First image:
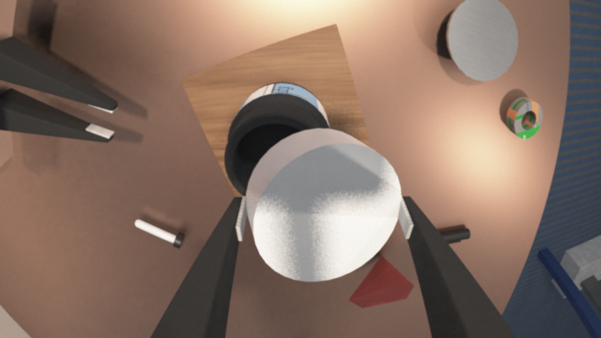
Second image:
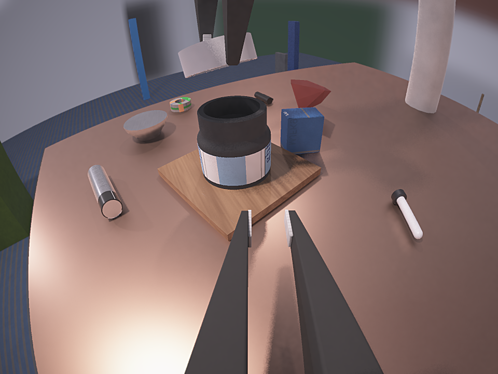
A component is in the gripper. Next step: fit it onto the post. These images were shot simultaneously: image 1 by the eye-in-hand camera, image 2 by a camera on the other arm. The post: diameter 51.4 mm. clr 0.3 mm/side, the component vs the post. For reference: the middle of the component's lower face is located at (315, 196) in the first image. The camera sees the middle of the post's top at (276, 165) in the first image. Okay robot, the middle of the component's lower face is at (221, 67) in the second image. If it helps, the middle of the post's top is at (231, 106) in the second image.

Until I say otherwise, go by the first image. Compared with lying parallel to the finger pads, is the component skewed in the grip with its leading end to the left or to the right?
Left

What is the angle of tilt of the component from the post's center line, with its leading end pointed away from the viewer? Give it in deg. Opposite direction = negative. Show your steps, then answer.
Leading end at (315, 196)
10 mm back along its center line: (323, 207)
If it were straight, that would be at (316, 210)
The difference has a component of 2.5 px toward the viewer
At about 2.19 px/mm, that's 2.5 / 2.19 = 1.1 mm
Its rear end leans asin(1.1 / 10) = 6° that way, so its leading end points away from the viewer
So: 6

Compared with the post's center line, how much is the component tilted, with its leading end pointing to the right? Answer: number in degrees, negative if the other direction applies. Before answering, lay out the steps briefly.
Leading end at (315, 196)
10 mm back along its center line: (323, 207)
If it were straight, that would be at (316, 210)
The difference has a component of 7.4 px to the right
At about 2.68 px/mm, that's 7.4 / 2.68 = 2.8 mm
Its rear end leans asin(2.8 / 10) = 16° that way, so its leading end points to the left
So: -16

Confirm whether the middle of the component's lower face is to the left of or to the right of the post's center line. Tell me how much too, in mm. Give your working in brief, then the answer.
Leading end at (315, 196), post at (276, 165)
Gap along the axis ≈ 26.7 mm
Pushed straight on, it lands at (312, 165)
Its miss has a component of 36.5 px to the right
Scale that way ≈ 2.1 px/mm
Offset = 36.5 / 2.1 = 17.4 mm
So: Right, 17.4 mm
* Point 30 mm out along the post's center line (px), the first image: (270, 200)
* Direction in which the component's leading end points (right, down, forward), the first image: [-0.28, -0.36, 0.89]
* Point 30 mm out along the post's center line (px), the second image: (228, 67)
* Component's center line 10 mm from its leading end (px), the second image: (217, 55)
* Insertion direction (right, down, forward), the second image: [0.04, 0.76, 0.65]
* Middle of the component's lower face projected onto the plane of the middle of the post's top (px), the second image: (223, 99)

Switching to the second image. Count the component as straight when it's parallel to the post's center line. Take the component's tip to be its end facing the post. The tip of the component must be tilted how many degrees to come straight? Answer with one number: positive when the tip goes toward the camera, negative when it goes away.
-14°
